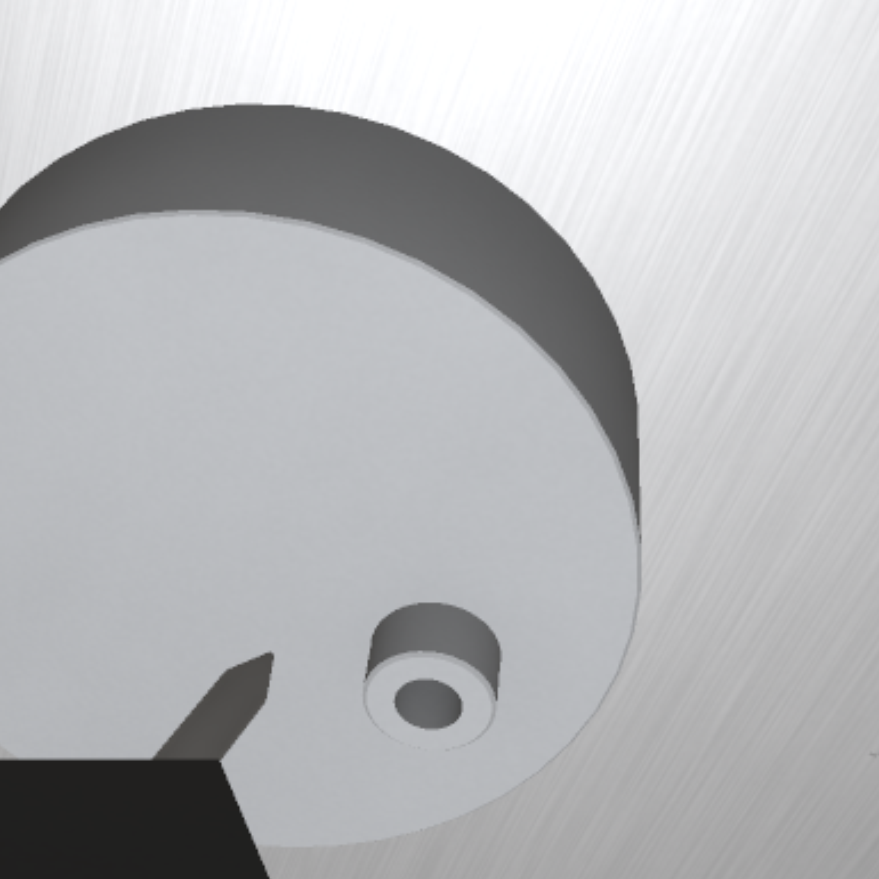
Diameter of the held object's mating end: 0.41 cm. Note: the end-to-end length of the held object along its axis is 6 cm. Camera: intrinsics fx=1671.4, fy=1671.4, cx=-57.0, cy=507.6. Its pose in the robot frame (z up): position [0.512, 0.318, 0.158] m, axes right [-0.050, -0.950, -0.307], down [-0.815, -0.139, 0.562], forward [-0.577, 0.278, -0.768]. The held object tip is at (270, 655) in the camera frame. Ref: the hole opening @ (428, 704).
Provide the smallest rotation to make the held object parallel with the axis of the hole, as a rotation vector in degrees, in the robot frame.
[13, -9, 0]

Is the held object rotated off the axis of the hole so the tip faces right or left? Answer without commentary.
right

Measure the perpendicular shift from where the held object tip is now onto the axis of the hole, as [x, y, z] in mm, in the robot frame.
[-16.3, -13.4, 0.0]

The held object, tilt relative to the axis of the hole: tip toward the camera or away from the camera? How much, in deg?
away, 9 degrees

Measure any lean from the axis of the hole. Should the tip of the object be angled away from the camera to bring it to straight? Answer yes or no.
no

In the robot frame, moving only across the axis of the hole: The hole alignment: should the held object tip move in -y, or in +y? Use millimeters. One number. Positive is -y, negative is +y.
13

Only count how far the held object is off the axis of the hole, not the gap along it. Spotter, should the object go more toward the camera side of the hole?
No

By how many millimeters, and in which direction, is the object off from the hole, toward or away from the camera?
16 mm toward the camera
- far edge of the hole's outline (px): (422, 728)
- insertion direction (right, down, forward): [0.31, -0.56, 0.77]
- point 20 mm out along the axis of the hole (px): (408, 857)
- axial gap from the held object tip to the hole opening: 16 mm
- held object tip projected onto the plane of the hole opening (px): (298, 545)
